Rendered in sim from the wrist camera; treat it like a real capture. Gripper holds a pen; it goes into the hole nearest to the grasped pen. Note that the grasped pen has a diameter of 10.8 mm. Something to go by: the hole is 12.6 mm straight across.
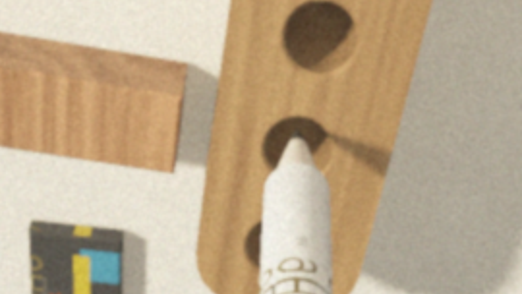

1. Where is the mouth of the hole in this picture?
(298, 150)
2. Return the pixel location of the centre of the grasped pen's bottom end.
(297, 133)
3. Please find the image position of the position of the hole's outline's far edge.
(297, 181)
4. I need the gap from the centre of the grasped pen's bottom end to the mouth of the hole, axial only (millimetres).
4.8
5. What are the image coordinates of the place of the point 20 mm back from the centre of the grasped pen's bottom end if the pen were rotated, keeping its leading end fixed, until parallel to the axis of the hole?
(297, 190)
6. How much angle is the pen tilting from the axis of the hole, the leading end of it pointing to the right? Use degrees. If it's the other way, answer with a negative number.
0
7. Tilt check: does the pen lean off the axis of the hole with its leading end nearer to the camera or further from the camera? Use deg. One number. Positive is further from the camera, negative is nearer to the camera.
0
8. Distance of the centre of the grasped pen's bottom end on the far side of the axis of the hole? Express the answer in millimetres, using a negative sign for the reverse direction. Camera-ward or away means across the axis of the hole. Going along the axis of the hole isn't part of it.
-5.9
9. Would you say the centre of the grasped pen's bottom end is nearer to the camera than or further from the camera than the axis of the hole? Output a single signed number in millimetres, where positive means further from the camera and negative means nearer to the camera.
-5.9
